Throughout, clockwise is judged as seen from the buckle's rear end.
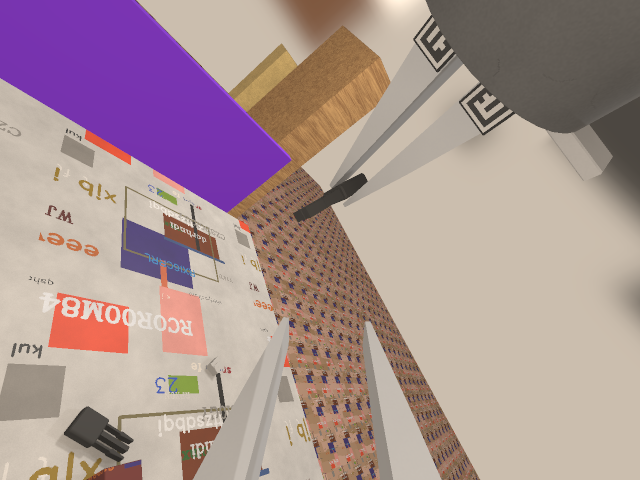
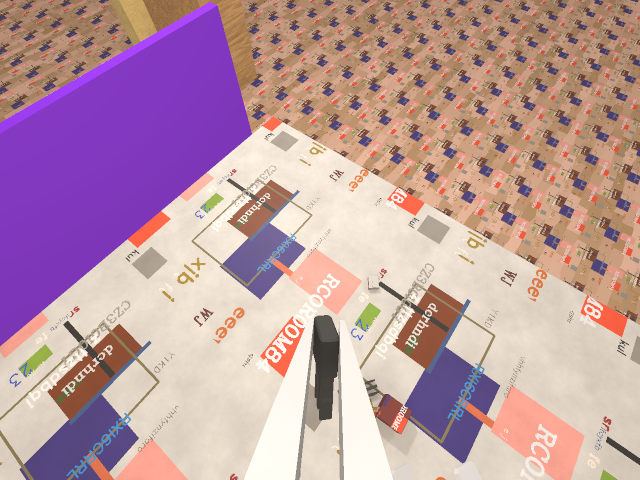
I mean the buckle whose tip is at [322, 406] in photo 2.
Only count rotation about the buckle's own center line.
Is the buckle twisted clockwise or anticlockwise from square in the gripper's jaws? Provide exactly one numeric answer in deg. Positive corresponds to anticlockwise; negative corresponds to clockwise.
12.8
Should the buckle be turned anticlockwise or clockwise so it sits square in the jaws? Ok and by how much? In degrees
12.8° clockwise
